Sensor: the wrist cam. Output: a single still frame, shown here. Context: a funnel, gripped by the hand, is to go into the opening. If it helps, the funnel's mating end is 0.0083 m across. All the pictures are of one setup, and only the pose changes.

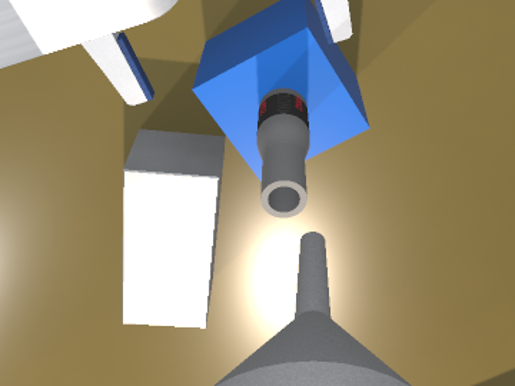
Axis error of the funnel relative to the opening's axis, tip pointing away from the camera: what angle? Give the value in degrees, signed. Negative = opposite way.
1.9
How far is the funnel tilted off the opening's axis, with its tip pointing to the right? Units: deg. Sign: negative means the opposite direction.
2.8
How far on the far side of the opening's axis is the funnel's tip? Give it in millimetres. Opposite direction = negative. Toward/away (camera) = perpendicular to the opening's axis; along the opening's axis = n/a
-3

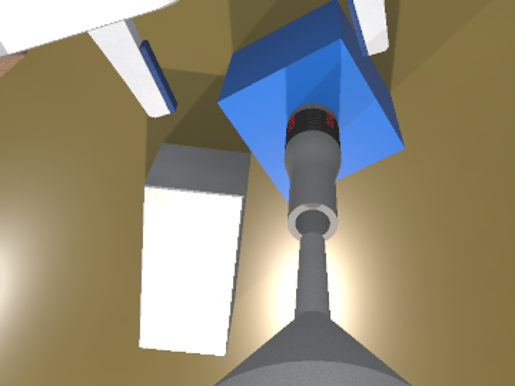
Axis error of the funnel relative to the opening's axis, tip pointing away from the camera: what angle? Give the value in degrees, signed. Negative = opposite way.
0.1
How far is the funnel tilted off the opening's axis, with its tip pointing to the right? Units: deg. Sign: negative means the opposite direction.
-0.1
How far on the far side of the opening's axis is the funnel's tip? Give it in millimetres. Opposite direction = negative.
0

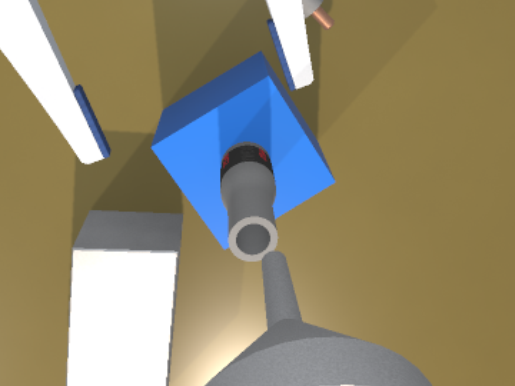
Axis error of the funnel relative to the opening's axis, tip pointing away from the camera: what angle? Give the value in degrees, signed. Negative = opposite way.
-3.6
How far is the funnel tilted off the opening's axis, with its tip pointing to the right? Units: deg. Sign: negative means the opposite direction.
-0.9
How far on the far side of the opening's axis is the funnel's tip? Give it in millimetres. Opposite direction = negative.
1
